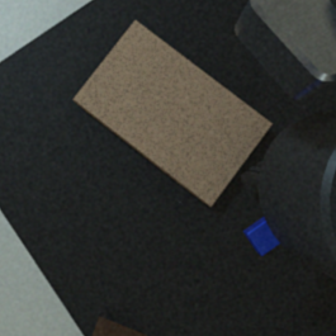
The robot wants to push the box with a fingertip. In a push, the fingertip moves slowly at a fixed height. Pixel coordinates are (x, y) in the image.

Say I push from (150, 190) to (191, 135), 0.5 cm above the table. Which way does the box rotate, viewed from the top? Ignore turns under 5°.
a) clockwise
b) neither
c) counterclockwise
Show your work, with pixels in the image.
In the image, it goes mostly up.
The center of mass is at (169, 112).
The push's line passes right of the center of mass.
Pushing up, right of the center of mass, turns it counterclockwise.
Answer: c
